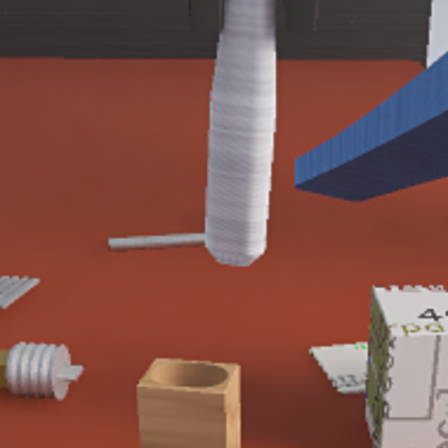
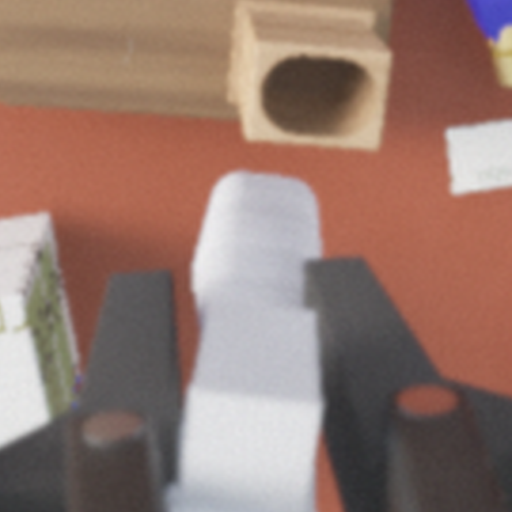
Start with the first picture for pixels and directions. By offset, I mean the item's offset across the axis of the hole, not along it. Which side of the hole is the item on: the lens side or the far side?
the far side
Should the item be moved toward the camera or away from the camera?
toward the camera
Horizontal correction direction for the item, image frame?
left
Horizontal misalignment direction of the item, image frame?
right
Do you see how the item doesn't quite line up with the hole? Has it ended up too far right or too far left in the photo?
It's ended up too far right.
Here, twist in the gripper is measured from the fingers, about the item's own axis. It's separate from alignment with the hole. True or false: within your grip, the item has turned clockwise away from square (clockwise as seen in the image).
True
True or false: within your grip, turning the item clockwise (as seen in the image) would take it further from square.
True
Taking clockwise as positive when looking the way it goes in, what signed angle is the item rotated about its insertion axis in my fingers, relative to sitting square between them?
10°
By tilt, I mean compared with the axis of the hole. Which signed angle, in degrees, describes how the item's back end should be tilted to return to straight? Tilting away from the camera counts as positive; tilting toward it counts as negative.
+6°
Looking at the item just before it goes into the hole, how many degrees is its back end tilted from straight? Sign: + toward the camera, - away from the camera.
+6°
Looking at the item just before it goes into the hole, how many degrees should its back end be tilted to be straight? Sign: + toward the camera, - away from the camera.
-6°
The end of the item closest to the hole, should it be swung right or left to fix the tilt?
It should be swung right.
